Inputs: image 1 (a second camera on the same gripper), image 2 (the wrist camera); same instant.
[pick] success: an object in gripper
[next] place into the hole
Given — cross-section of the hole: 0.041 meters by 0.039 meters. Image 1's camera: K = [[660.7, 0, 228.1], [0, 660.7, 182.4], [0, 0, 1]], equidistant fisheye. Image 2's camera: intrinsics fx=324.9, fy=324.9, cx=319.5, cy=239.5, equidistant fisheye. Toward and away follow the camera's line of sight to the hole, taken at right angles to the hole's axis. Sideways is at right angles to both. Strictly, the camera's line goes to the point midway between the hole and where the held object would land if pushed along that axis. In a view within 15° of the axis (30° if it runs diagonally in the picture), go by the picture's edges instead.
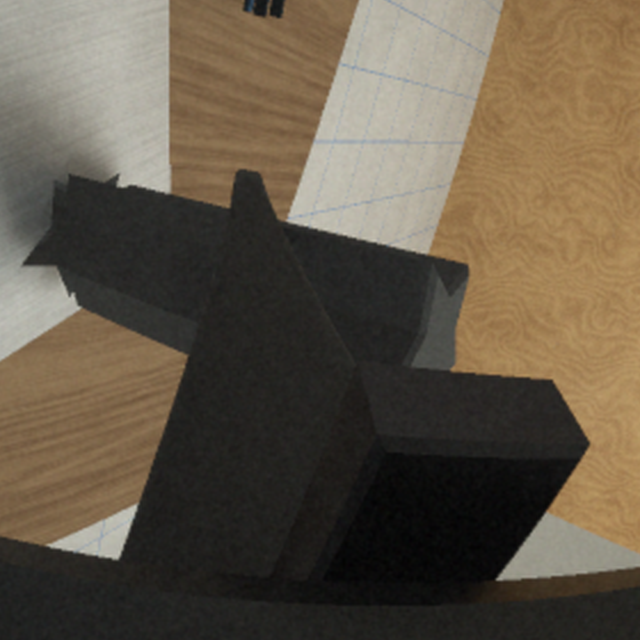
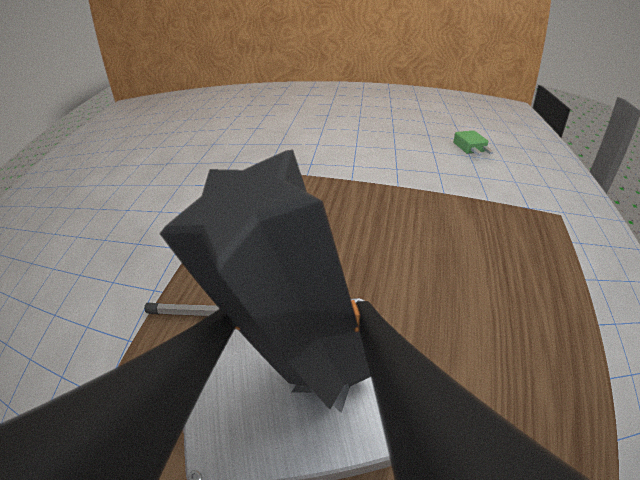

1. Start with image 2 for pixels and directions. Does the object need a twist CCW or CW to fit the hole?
It needs an 11° twist CCW.
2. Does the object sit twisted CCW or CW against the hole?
It sits twisted 11° CW.
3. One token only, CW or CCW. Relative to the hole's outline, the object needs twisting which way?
CCW
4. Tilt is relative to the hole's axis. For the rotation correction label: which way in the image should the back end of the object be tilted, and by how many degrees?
Right, 11°
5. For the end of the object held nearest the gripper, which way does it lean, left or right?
left
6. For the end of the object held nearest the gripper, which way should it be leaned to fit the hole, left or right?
right
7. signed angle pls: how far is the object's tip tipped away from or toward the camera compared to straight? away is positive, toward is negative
+2°
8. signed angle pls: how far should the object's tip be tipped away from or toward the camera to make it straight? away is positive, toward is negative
-2°
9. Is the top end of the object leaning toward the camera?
Yes
